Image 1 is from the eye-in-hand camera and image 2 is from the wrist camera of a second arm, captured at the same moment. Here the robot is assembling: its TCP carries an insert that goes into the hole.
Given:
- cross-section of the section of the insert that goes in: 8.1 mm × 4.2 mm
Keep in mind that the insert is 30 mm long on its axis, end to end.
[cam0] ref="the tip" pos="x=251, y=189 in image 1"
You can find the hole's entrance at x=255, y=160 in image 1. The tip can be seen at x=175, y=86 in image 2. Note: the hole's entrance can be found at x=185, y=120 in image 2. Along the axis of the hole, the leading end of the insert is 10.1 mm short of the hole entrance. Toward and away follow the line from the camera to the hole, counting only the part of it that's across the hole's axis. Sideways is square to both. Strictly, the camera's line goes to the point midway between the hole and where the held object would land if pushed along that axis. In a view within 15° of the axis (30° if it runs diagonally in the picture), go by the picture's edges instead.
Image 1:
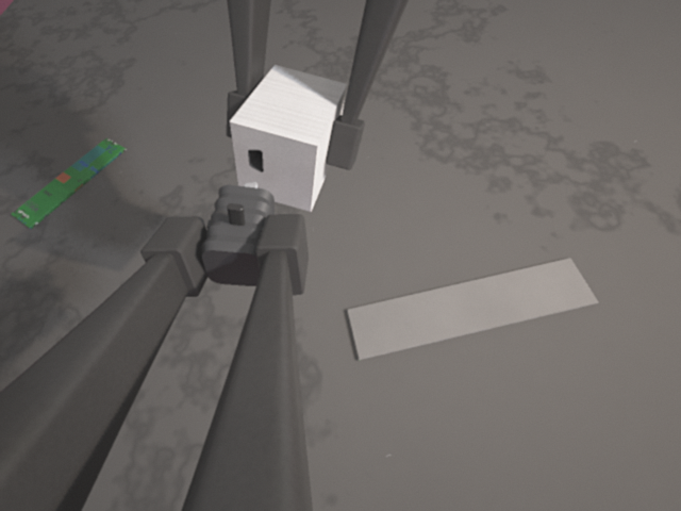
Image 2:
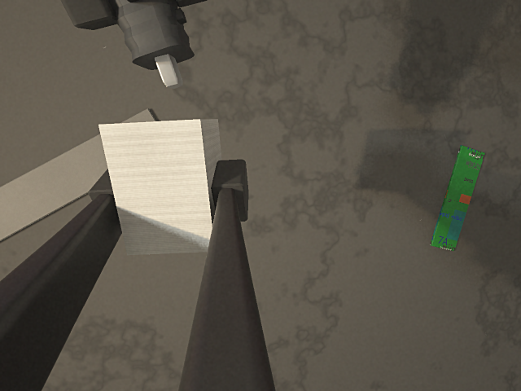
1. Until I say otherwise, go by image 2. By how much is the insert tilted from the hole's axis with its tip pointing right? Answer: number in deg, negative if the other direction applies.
13.0
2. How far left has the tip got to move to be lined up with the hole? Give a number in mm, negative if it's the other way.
-1.6
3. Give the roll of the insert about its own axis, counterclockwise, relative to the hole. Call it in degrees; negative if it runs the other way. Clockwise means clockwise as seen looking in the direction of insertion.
-0.6
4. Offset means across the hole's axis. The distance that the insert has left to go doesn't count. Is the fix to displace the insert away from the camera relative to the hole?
No
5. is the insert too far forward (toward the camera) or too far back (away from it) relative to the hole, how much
too far back, 3.6 mm
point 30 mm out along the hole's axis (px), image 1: x=213, y=227
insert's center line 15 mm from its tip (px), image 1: x=243, y=226
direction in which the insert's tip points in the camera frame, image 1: [0.00, -0.81, 0.59]
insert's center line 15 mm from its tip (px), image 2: x=156, y=32
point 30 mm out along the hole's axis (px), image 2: x=170, y=5
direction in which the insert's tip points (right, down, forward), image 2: [0.28, 0.92, 0.28]
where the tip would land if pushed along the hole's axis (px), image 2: x=180, y=120
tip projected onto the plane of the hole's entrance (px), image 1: x=263, y=169
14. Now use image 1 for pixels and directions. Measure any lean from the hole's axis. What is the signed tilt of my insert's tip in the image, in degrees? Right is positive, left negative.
-11.9°
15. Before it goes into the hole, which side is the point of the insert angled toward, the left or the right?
It's angled toward the left.
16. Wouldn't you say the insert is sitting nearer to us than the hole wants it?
No
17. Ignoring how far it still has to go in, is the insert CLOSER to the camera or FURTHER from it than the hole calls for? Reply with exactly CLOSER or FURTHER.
FURTHER
